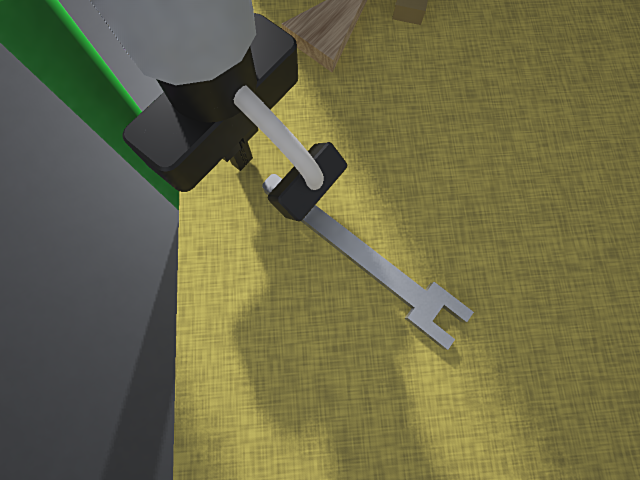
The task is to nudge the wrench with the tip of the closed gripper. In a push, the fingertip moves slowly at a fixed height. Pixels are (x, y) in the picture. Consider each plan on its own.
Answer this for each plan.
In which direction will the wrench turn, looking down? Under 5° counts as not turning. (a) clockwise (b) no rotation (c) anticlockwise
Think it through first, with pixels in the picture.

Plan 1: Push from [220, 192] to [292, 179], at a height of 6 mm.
Center of mass: [367, 259]
Looking along the push, its line passes 94 mm left of the center of mass.
Pushing on the left turns it clockwise.
Answer: a

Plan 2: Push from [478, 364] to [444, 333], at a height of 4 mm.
Center of mass: [367, 259]
Looking along the push, its line passes 1 mm left of the center of mass.
That leaves almost no lever to turn it.
Answer: b

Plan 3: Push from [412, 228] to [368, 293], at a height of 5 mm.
Center of mass: [367, 259]
Looking along the push, its line passes 18 mm left of the center of mass.
Pushing on the left turns it clockwise.
Answer: a
